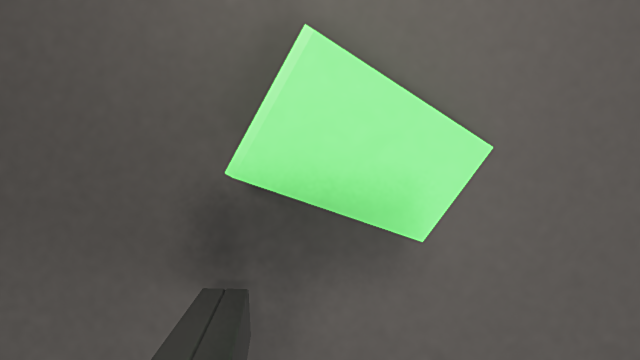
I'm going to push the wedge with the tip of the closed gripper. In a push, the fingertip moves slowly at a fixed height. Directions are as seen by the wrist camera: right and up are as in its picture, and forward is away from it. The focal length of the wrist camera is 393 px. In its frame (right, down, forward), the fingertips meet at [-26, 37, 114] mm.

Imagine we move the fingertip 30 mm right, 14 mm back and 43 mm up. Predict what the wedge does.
It slides along with almost no turn.

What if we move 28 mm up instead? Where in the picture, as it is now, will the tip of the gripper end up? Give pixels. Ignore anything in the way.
[228, 212]
